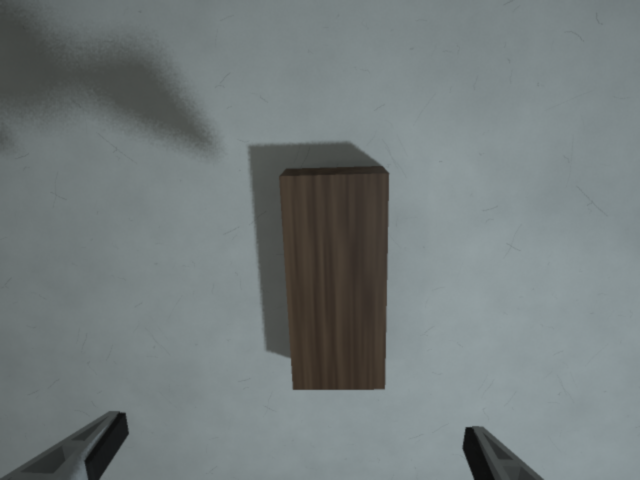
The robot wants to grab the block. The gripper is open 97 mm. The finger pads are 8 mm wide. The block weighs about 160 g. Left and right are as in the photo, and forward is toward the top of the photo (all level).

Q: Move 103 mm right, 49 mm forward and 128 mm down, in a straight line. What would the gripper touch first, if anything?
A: Nothing

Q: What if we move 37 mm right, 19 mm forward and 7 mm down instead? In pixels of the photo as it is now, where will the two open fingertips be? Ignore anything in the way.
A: (254, 353) and (593, 366)

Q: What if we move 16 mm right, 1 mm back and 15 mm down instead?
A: (199, 390) and (498, 402)
